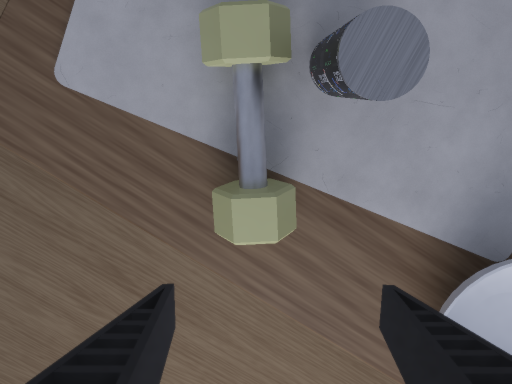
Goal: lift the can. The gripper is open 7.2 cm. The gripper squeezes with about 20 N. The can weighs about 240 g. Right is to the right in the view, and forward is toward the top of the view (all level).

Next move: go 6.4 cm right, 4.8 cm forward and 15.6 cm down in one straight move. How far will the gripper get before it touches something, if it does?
All the way
